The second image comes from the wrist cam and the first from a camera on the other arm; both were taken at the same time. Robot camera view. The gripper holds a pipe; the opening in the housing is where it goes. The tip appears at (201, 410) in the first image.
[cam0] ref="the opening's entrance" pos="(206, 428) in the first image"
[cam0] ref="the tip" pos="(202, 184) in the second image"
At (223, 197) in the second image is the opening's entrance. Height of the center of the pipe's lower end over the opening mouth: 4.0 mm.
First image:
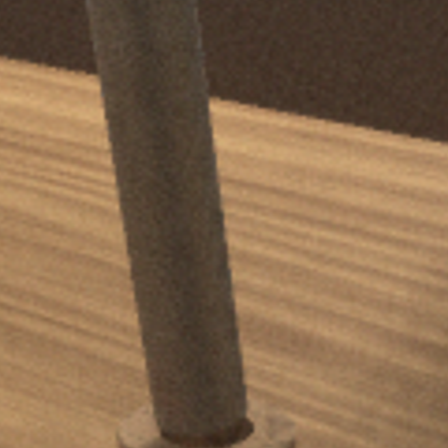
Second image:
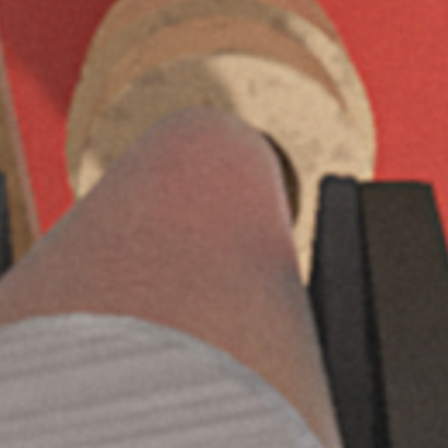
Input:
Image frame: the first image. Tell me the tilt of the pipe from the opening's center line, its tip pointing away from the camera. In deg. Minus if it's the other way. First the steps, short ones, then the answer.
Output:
If it were straight, the pipe would be seen about 67° from end-on
It's seen about 61° from end-on
Its rear end leans 67 - 61 = 6° closer to the camera, so its tip points farther from the camera
Answer: 6

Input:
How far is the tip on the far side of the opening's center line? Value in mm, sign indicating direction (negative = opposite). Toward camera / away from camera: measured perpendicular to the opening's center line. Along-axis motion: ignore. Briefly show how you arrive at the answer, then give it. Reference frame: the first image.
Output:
The first image: tip at (201, 410), opening at (206, 428)
The second image: tip at (202, 184), opening at (223, 197)
Let g be the gap along the axis, d the offset away from the first image's camera, and s the offset to the right in the first image
s ≈ -0.8 mm
In the first image it looks 2.5 mm out along the axis: 0.91 g + 0.41 d = 2.5
In the second image it looks -1.7 mm across the axis (right is positive): 0.81 d - 0.59 s = -1.7
Solving: g = 4.0 mm, d = -2.7 mm
Answer: -2.7

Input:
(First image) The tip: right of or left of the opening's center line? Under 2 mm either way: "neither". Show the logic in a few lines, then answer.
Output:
Tip at (201, 410), opening at (206, 428)
Gap along the axis ≈ 4.0 mm
Pushed straight in, it lands at (201, 436)
Its miss has a component of 5.4 px left
Scale that way ≈ 6.91 px/mm
Offset = 5.4 / 6.91 = 0.8 mm
Answer: neither

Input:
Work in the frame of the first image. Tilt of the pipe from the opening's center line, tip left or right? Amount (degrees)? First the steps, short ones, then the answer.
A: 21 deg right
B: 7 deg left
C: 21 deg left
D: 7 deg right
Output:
Tip at (201, 410)
50 mm back along its center line: (151, 71)
If it were straight, that would be at (196, 56)
The difference has a component of 44.3 px left
At about 7.77 px/mm, that's 44.3 / 7.77 = 5.7 mm
Its rear end leans asin(5.7 / 50) = 7° that way, so its tip points right
Answer: D
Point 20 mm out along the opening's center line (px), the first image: (205, 297)
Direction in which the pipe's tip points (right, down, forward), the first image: [0.15, 0.82, 0.55]
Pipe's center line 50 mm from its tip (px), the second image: (183, 249)
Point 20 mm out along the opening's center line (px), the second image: (226, 258)
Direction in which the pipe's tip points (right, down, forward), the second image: [0.04, 0.00, 1.00]
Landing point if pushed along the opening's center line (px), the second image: (202, 174)
